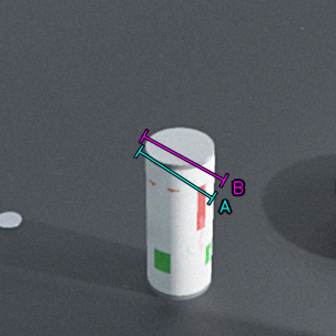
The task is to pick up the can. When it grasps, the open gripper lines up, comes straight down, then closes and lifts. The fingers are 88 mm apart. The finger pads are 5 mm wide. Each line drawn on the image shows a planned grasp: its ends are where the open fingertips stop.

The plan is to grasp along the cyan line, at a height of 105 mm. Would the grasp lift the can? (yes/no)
yes
